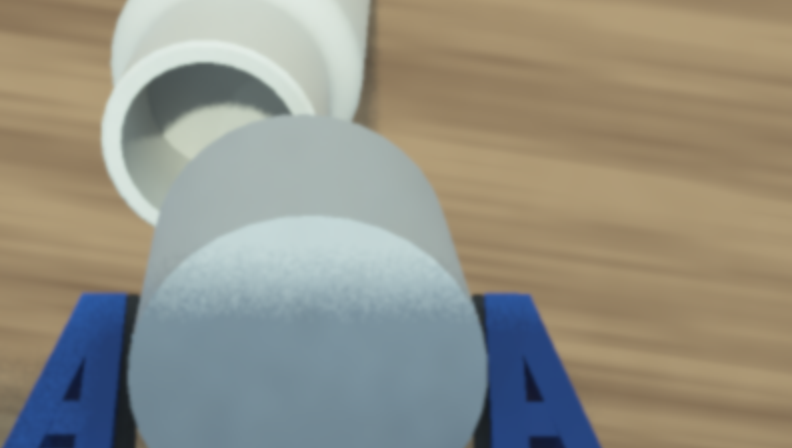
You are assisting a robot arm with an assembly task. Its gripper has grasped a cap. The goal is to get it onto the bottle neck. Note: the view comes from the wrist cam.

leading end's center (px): (301, 255)
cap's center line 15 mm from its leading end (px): (305, 323)
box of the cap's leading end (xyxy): [153, 113, 447, 383]
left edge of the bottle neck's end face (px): (106, 123)
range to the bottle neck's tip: 13.4 cm
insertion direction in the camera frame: [0.05, -0.52, 0.85]
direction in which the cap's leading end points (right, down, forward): [-0.05, -0.45, 0.89]
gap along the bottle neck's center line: 9.8 mm
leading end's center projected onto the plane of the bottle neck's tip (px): (308, 211)
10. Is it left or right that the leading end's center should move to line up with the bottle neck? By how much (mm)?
11.2 mm left
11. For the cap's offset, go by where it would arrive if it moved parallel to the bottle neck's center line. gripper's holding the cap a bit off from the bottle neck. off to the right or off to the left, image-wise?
to the right
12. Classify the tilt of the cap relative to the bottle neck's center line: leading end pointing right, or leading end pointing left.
left
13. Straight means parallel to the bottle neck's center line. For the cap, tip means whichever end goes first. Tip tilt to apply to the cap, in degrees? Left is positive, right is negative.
-4°
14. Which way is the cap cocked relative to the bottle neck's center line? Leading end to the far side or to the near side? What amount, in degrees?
6 degrees to the far side
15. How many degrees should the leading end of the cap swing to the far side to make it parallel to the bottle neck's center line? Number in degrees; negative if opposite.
-6
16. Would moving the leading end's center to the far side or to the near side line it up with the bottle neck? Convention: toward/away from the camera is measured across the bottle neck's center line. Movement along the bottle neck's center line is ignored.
near side
